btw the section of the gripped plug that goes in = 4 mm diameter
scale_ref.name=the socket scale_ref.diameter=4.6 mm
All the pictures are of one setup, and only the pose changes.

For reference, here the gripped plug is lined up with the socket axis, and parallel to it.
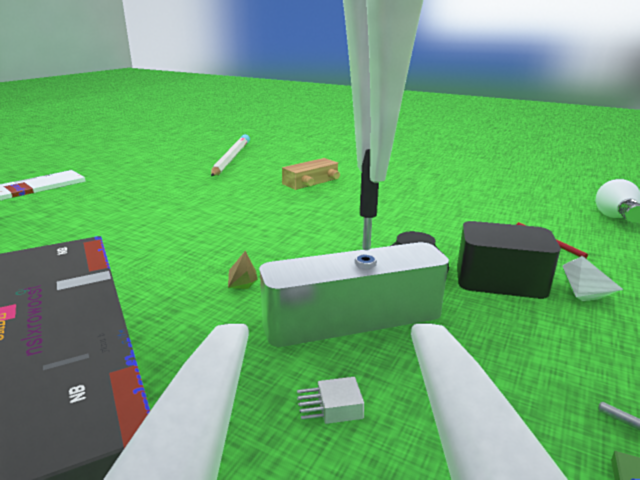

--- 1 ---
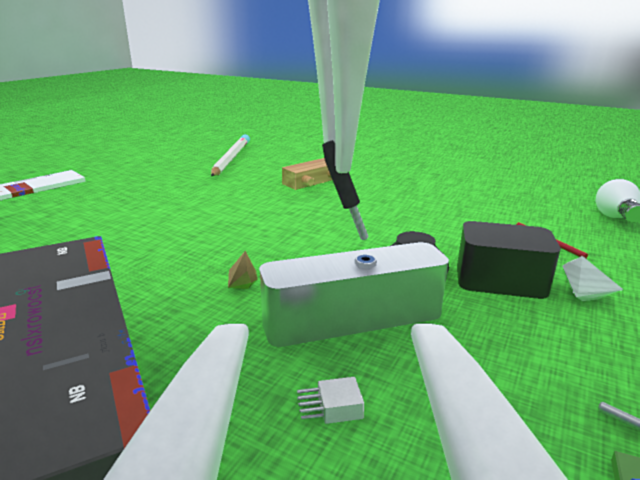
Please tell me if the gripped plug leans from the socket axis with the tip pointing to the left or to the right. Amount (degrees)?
22° right
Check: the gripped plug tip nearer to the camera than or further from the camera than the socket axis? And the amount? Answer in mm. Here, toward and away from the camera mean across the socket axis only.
2.7 mm nearer
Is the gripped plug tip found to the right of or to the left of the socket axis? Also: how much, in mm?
0.9 mm left
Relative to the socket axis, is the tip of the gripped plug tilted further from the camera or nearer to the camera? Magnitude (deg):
0°
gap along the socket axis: 12.1 mm

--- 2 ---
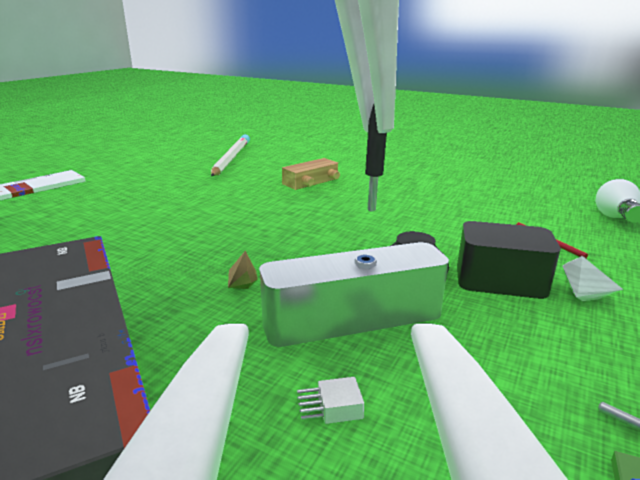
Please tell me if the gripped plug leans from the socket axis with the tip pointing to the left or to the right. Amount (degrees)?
1° left
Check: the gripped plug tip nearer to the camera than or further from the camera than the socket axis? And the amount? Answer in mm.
0.6 mm further
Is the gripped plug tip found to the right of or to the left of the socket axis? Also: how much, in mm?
1.4 mm right
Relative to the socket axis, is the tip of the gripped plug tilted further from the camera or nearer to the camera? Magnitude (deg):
2° further
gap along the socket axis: 25.2 mm

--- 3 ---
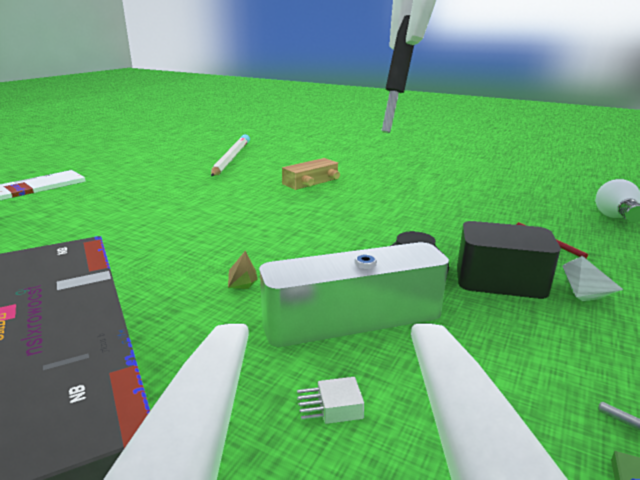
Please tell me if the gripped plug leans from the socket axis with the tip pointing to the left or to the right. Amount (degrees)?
9° left
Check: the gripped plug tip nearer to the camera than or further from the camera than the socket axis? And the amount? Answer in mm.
1.7 mm further
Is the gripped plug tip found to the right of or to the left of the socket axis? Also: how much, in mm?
5.6 mm right
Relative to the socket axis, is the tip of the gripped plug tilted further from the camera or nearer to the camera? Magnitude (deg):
19° nearer
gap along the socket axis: 61.2 mm

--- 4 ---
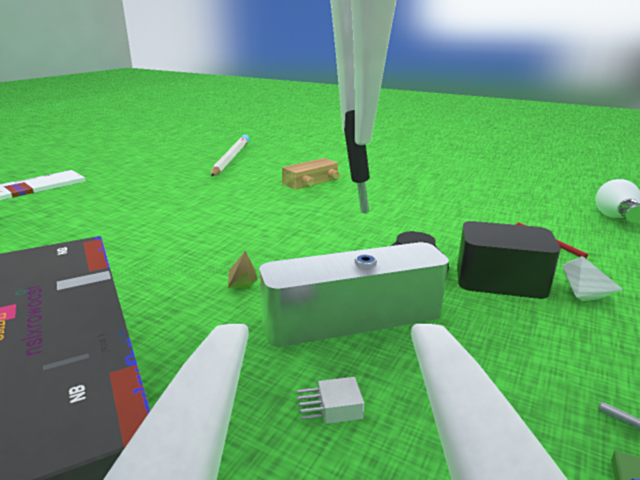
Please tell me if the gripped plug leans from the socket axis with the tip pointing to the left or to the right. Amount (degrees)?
9° right
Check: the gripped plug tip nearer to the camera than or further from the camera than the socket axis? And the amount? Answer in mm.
0.6 mm nearer
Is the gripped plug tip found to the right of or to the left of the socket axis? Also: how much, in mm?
1.5 mm left
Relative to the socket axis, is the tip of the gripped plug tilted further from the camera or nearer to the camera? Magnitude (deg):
12° further
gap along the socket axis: 24.7 mm

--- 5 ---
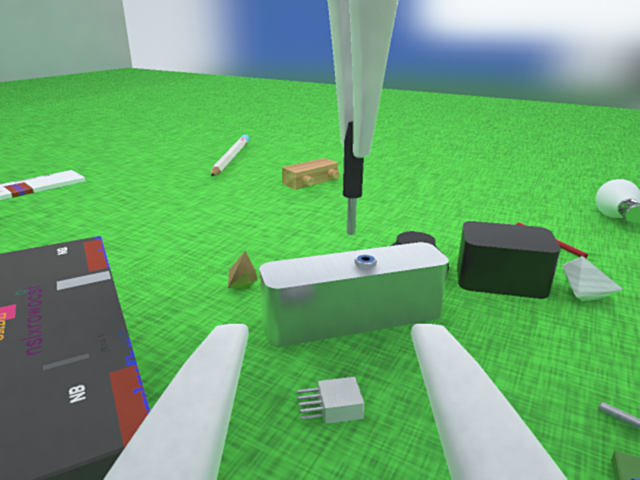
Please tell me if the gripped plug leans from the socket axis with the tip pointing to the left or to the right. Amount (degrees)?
0°
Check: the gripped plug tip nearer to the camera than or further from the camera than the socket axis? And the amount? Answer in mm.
16.4 mm nearer
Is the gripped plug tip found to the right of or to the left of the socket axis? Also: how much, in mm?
7.4 mm left
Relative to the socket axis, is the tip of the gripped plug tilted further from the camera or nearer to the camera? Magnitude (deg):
0°
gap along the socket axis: 20.5 mm

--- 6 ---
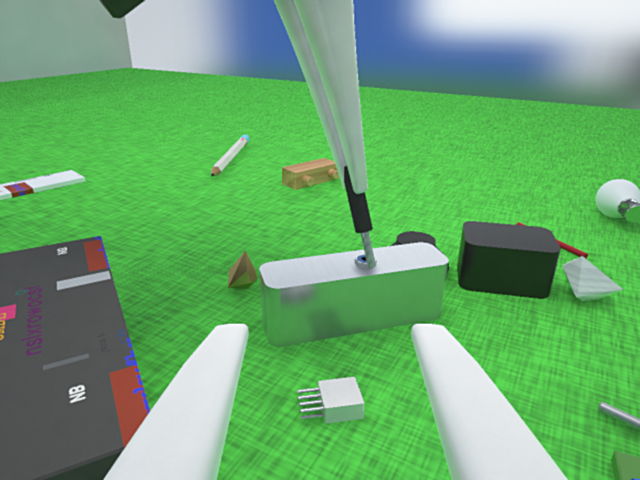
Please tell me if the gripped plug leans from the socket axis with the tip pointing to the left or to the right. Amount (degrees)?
15° right
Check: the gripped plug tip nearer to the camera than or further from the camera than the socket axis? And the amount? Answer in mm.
8.8 mm nearer
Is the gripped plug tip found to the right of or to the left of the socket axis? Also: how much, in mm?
3.2 mm right
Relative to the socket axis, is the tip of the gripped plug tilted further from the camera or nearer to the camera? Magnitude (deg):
10° nearer
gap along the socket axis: 0.6 mm

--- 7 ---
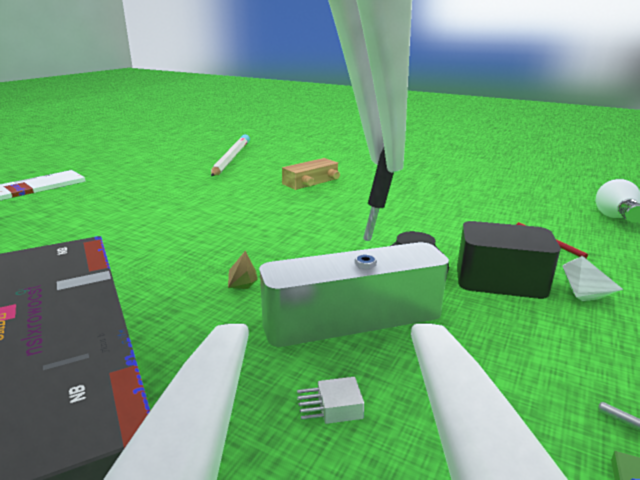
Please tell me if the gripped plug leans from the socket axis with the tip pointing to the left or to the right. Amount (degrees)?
11° left
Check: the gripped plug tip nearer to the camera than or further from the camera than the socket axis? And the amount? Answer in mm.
1.6 mm further
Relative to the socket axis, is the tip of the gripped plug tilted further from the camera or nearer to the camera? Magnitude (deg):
3° nearer
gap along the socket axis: 9.5 mm
